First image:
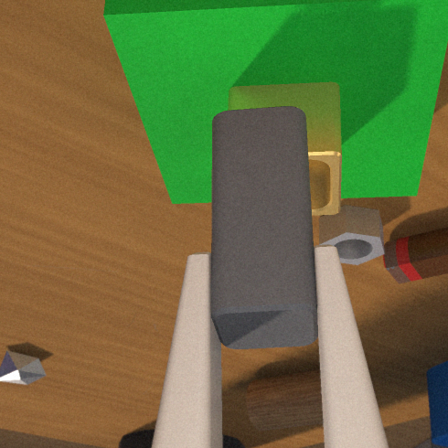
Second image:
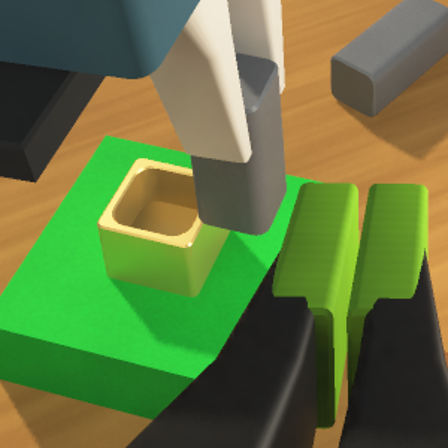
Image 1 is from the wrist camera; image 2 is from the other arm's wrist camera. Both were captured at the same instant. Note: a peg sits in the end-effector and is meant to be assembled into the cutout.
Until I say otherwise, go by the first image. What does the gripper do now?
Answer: Swing the peg's back end 2° to the left, pivoting on its tip. Move the peg 4 mm to the right and 15 mm away from the viewer. Then push it straight in.
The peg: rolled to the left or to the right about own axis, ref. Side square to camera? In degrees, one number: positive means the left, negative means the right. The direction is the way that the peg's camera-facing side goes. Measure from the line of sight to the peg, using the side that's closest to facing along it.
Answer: 4
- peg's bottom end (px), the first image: [261, 135]
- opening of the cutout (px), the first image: [286, 188]
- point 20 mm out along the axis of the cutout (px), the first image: [285, 291]
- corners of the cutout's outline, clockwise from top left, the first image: [237, 163], [330, 160], [330, 210], [246, 213]
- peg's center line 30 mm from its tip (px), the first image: [266, 311]
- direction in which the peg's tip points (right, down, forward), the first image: [-0.02, -0.92, 0.40]
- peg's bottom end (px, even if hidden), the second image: [243, 204]
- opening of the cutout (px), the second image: [162, 199]
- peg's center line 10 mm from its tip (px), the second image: [239, 168]
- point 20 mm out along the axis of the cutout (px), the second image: [151, 123]
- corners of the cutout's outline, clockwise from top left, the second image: [141, 164], [215, 180], [184, 238], [107, 220]
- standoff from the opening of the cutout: 0 mm
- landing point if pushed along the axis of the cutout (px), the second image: [243, 205]
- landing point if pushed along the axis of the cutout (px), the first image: [261, 133]
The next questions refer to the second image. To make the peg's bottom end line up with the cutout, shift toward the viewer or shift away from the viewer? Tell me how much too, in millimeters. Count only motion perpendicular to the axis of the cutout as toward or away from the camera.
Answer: away, 4 mm
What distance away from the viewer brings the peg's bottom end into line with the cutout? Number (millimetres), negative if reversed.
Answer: 4
